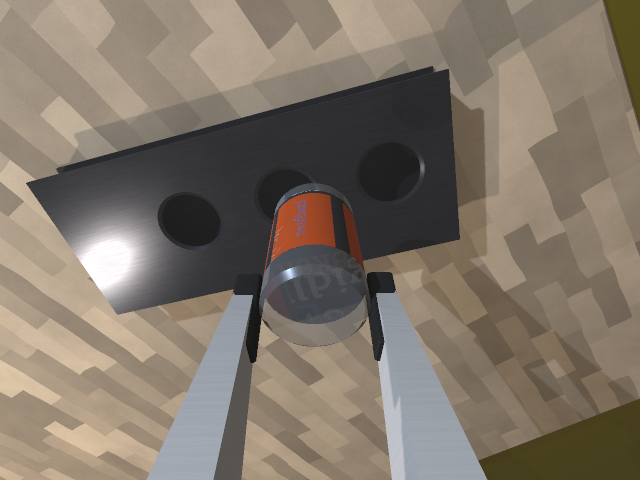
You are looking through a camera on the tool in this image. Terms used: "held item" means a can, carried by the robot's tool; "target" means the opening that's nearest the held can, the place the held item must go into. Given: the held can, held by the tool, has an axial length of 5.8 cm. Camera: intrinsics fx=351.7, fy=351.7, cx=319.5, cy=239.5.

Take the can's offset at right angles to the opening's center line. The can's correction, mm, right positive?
-13.8 mm
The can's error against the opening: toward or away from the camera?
Toward
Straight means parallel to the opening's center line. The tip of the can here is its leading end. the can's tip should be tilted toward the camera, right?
no
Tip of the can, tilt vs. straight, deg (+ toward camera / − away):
4.2°
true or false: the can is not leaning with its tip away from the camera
true
